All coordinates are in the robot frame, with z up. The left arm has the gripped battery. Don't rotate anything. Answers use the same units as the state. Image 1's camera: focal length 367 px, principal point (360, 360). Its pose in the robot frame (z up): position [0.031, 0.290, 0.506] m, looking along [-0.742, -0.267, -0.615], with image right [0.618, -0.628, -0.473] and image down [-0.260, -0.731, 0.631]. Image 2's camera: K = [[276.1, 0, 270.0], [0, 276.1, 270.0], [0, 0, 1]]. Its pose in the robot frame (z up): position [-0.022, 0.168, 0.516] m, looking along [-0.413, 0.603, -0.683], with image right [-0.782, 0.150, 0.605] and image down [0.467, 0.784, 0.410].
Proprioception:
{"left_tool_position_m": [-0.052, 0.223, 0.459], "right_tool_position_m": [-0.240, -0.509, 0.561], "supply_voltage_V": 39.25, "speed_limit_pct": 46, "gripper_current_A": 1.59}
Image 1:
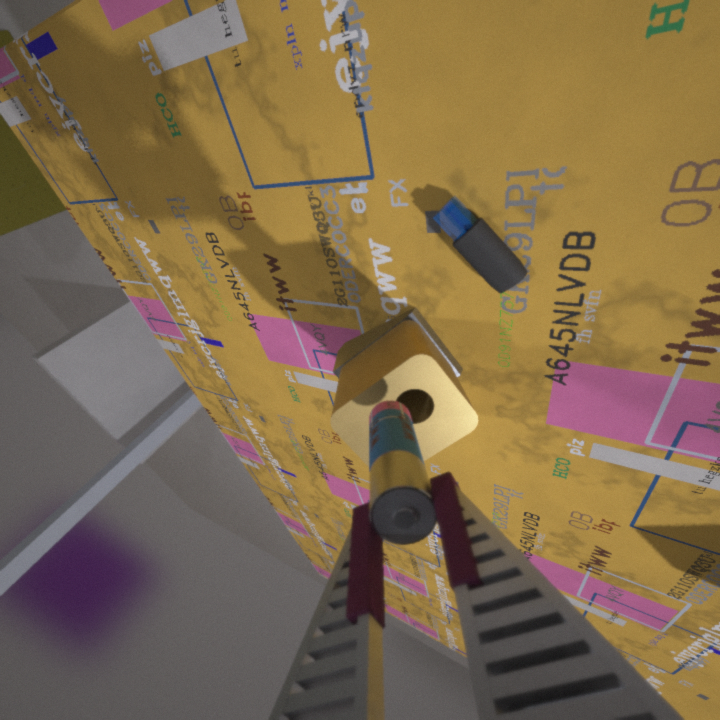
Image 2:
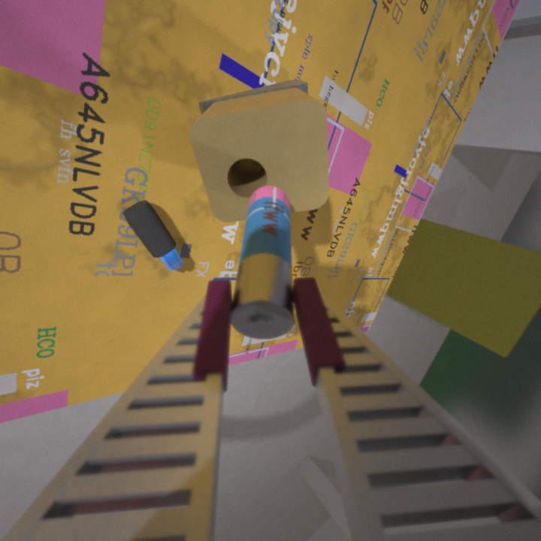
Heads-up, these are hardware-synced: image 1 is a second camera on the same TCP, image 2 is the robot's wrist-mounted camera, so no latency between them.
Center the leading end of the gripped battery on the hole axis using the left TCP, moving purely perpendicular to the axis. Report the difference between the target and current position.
[0.007, -0.008, -0.005]
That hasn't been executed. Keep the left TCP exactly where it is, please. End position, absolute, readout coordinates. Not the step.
[-0.052, 0.223, 0.459]
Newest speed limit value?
46%
